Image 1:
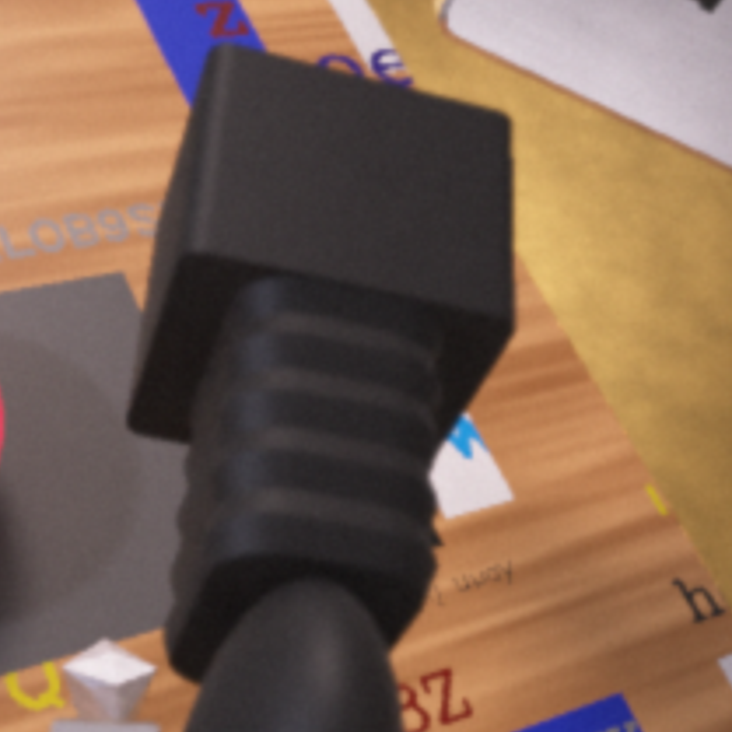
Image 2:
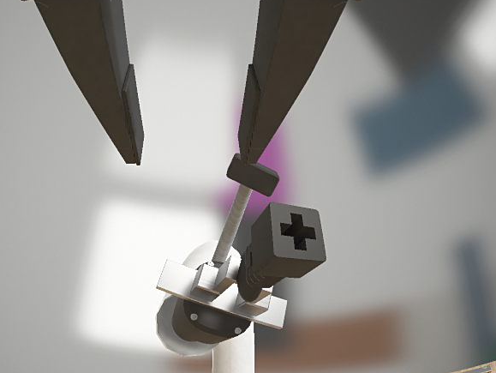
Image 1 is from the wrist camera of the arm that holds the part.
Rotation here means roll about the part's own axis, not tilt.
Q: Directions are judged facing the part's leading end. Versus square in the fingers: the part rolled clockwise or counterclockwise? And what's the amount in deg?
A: 14° counterclockwise

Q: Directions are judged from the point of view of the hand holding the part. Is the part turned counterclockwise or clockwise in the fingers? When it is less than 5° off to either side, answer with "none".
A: Clockwise
